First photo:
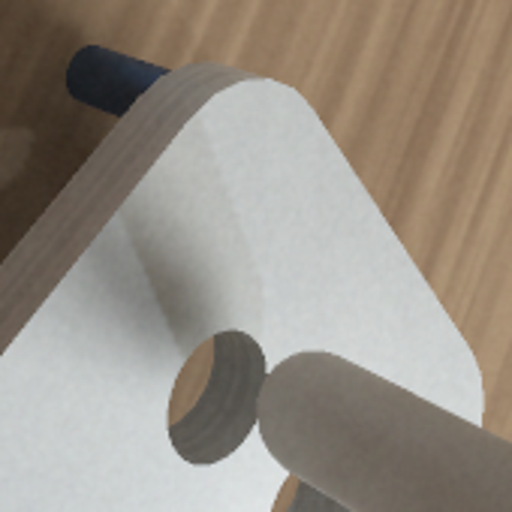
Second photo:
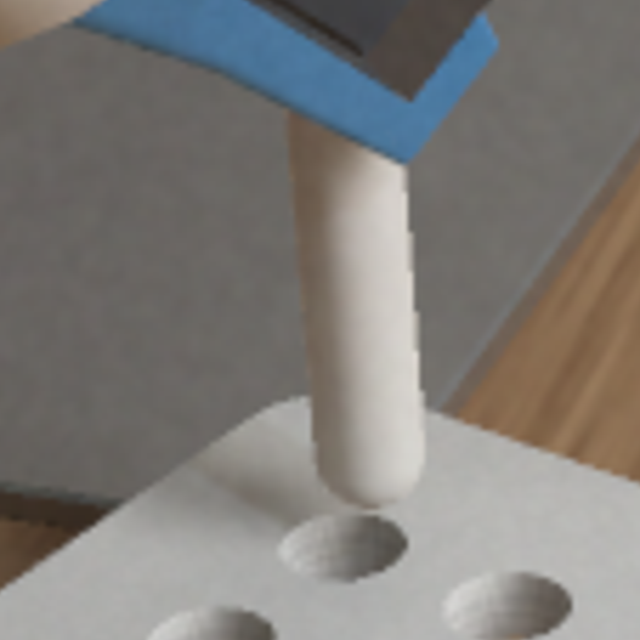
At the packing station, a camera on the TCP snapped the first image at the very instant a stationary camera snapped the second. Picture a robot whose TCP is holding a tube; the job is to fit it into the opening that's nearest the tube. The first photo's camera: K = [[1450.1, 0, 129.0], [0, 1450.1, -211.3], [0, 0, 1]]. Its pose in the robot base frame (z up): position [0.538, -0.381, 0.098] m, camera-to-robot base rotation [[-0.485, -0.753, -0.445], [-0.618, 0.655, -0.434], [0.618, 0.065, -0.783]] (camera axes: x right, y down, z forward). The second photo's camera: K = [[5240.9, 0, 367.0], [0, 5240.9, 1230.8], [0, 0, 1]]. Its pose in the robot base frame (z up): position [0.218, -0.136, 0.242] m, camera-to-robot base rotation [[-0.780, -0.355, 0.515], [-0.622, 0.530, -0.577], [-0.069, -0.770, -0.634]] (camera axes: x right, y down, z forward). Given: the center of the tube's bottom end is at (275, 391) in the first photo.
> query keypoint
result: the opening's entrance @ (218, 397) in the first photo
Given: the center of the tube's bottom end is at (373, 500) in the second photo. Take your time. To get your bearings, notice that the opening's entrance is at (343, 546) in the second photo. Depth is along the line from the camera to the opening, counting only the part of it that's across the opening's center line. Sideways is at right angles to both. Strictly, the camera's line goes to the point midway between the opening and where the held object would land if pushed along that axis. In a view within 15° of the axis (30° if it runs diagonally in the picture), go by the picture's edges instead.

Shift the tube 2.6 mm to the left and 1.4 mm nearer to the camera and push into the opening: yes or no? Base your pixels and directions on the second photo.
Yes. It's already straight, so go ahead.
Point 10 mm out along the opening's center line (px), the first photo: (314, 454)
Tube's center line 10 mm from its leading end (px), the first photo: (377, 448)
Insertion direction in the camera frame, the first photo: [-0.62, -0.06, 0.78]
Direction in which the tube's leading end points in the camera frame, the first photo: [-0.62, -0.06, 0.78]
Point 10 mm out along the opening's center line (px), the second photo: (334, 437)
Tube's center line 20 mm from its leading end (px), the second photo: (355, 276)
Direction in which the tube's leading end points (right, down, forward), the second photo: [0.07, 0.77, 0.63]
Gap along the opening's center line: 3.2 mm
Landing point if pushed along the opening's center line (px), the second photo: (375, 534)
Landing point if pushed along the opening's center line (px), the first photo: (246, 375)

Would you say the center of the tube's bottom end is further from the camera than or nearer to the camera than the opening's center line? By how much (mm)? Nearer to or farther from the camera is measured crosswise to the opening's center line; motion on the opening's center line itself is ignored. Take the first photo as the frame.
1.7 mm further

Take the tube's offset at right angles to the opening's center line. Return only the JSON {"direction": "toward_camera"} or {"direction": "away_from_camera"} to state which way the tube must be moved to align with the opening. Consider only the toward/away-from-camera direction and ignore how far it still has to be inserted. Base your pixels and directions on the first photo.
{"direction": "toward_camera"}
